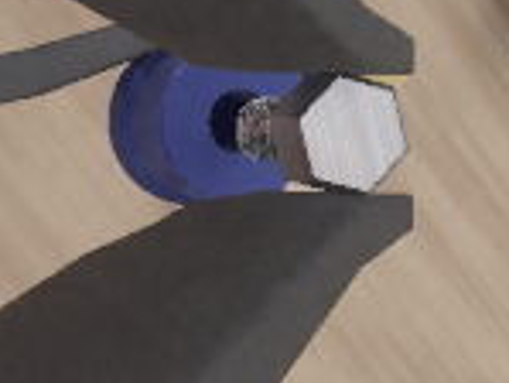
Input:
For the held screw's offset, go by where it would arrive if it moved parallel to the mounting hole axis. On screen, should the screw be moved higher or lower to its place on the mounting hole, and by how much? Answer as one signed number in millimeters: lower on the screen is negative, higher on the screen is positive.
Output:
+0.8 mm
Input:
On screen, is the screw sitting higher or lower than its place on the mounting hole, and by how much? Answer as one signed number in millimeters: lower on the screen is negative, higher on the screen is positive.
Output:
-0.8 mm
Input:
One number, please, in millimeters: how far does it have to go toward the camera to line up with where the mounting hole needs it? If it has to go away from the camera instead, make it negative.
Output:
+1.4 mm
